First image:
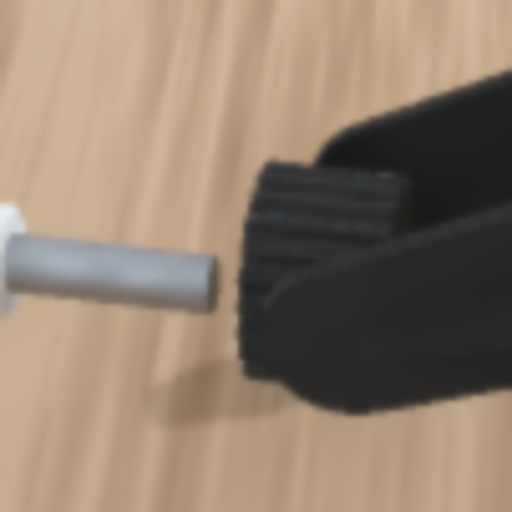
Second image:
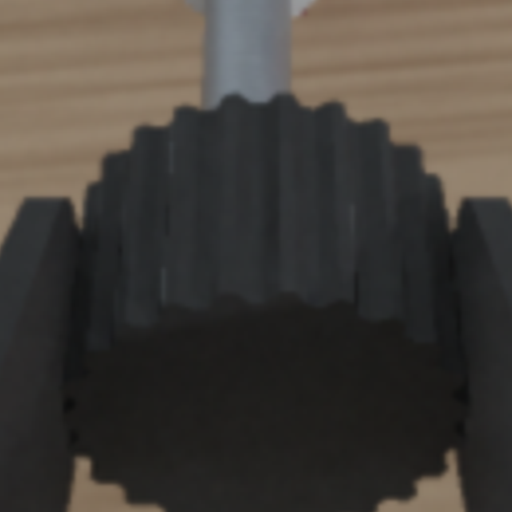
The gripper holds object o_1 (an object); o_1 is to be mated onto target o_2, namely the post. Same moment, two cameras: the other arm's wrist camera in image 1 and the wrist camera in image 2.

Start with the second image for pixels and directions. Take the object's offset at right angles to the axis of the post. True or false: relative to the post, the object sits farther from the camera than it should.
False
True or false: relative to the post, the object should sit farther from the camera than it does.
True
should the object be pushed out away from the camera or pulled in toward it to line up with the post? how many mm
pushed out away from the camera, 1.9 mm
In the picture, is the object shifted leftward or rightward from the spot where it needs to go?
It's shifted rightward.
